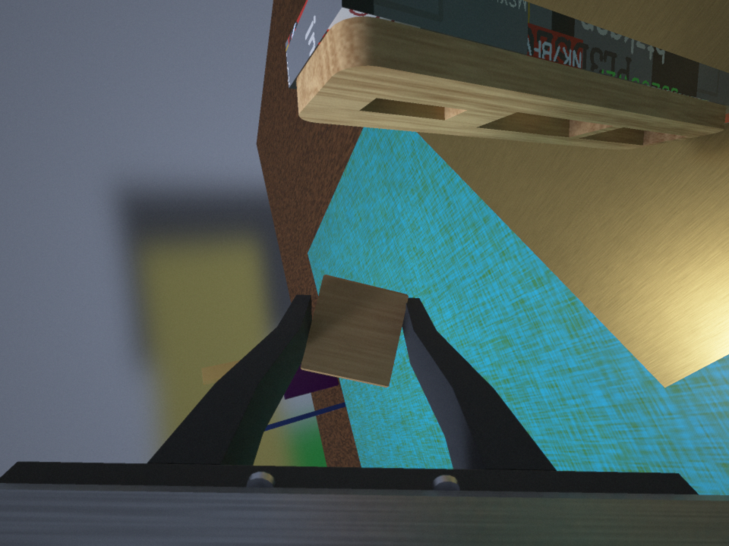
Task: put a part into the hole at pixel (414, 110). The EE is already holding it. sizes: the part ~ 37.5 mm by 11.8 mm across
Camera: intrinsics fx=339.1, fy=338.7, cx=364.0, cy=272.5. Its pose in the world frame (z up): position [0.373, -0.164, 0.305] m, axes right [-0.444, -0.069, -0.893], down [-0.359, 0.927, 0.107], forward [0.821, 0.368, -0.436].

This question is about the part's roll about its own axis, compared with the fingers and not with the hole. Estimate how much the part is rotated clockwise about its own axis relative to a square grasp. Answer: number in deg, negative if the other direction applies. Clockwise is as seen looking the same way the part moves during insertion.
6

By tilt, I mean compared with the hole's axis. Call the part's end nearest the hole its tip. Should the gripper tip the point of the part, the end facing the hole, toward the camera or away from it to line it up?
Toward the camera

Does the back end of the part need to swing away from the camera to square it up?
Yes

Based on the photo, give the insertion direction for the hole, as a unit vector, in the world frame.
[0.26, -0.97, 0.00]
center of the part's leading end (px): [365, 285]
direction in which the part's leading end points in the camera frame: [0.23, -0.97, 0.11]

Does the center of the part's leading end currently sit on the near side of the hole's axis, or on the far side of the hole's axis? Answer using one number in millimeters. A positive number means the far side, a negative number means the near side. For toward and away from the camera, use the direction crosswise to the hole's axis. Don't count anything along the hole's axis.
16.1

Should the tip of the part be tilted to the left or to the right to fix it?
The tip should be tilted to the left.

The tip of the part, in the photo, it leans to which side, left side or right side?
right
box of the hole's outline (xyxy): [359, 97, 467, 120]
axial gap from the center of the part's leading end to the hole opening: 66.6 mm

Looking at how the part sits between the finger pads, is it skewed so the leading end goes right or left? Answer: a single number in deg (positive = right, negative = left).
12
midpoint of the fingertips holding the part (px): [357, 311]
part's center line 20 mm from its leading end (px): [354, 329]

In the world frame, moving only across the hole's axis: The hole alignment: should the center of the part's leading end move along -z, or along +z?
-z

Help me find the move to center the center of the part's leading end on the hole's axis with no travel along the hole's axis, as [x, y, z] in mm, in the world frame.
[-24.3, -6.5, -11.0]

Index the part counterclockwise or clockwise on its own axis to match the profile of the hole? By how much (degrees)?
20 deg clockwise

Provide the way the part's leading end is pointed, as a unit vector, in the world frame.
[0.34, -0.87, -0.35]
